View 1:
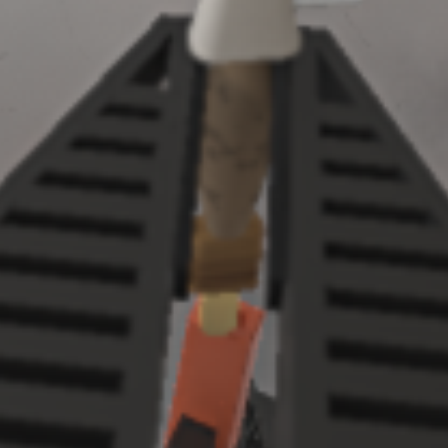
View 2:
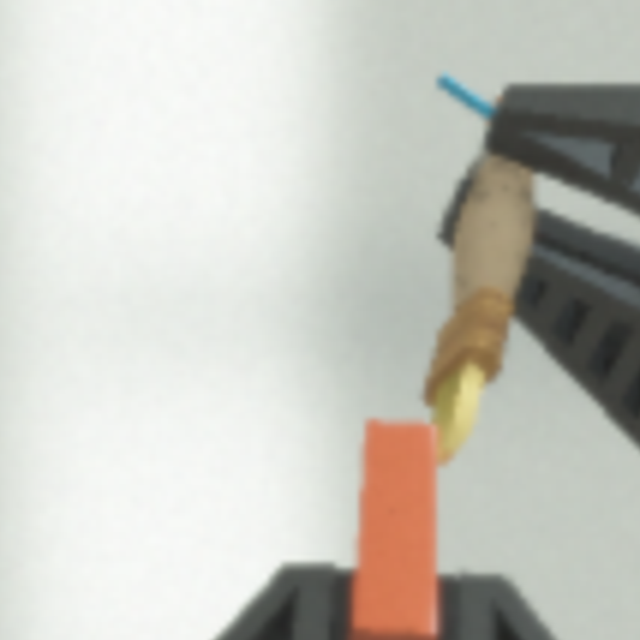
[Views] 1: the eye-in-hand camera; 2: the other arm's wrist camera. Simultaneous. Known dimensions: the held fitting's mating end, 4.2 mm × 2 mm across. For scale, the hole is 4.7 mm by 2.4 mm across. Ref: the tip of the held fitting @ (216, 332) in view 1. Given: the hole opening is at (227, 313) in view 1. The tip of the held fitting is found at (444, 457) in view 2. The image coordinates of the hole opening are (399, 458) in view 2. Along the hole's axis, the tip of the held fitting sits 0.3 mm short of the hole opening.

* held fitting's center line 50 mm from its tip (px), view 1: (245, 23)
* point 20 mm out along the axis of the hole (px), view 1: (252, 189)
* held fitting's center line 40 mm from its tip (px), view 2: (502, 199)
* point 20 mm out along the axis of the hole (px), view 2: (404, 318)
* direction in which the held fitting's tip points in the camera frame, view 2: [-0.21, 0.55, -0.81]
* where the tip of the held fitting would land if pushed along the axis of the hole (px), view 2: (444, 460)
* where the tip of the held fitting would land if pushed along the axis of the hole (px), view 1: (215, 334)
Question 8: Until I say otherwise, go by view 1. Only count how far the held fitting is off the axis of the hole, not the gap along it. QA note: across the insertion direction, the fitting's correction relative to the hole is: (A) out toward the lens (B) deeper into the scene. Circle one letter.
B
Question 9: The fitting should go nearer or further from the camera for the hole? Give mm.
Further, 3.6 mm.
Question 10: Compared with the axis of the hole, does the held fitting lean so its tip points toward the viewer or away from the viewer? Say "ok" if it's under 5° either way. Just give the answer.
away
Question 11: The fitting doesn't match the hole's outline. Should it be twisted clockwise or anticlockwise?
clockwise
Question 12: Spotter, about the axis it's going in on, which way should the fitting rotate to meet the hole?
Clockwise
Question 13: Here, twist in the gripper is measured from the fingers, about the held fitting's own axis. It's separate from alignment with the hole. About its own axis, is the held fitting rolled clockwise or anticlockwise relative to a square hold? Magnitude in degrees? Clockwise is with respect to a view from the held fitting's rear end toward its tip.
Hard to tell from this view: somewhere between 8° clockwise and 22° anticlockwise. I'd look again from closer, or from another side.
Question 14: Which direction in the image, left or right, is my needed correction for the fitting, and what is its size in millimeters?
Right, 0.8 mm
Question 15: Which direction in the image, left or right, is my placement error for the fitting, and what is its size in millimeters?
Left, 0.8 mm
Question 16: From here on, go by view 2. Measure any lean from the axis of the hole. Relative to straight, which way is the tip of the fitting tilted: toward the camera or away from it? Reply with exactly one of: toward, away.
away
